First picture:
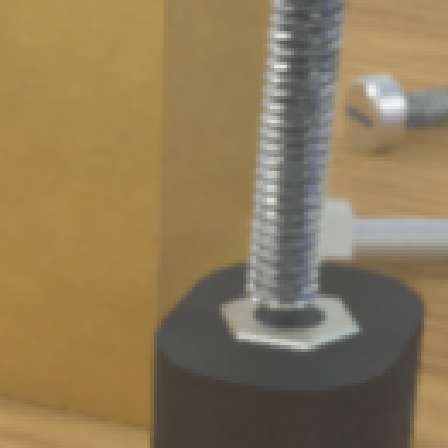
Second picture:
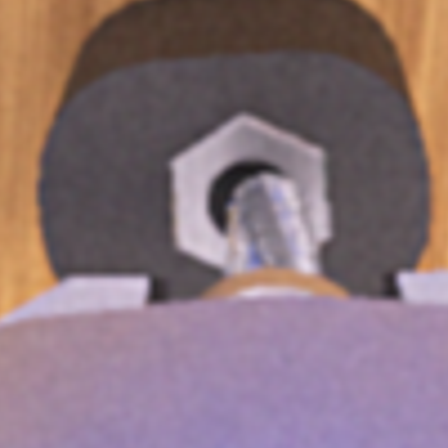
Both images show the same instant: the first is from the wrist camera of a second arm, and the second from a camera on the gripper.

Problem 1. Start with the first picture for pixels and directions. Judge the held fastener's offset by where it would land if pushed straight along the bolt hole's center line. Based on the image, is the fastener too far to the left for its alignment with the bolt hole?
Yes
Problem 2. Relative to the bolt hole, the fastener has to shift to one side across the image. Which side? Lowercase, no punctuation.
right
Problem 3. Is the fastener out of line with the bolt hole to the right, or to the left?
left
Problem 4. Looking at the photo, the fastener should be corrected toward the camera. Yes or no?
No
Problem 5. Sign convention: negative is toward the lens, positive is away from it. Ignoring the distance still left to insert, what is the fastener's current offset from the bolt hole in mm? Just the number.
-1.6
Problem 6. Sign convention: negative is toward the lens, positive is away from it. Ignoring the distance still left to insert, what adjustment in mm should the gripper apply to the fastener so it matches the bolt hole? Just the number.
1.6
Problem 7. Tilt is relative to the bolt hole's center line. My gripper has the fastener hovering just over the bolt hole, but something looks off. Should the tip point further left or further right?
Further right.
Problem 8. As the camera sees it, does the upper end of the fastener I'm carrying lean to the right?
Yes
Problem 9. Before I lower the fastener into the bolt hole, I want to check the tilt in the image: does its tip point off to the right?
No
